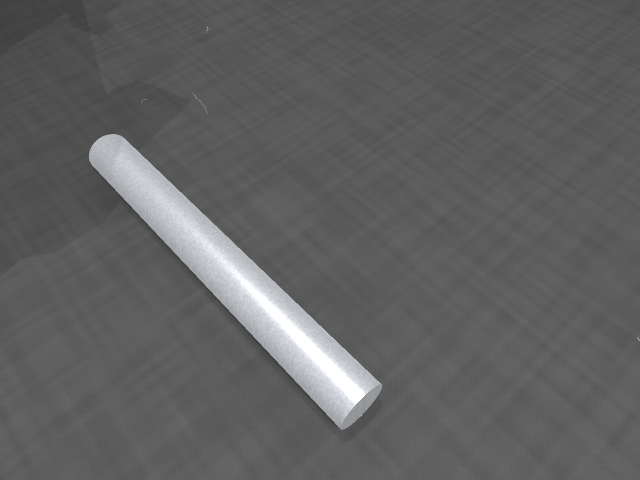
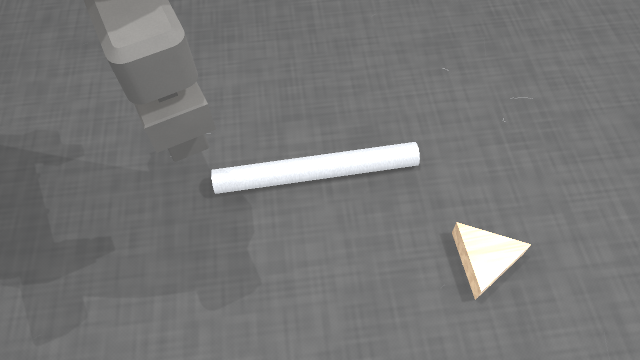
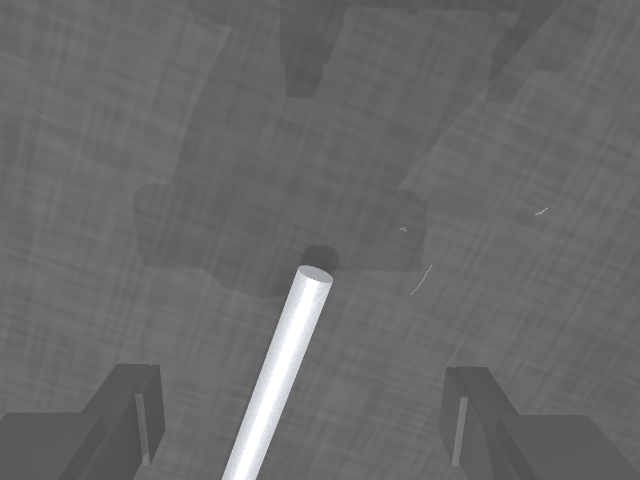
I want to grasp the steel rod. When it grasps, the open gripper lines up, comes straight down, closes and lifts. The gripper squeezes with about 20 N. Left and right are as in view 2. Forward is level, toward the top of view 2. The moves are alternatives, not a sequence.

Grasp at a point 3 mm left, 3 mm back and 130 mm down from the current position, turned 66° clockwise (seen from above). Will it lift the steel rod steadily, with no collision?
No

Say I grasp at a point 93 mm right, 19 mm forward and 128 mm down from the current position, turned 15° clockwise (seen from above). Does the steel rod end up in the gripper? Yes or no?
Yes

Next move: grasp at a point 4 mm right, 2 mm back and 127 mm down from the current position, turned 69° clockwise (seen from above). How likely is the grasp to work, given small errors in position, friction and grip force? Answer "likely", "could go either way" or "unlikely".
unlikely
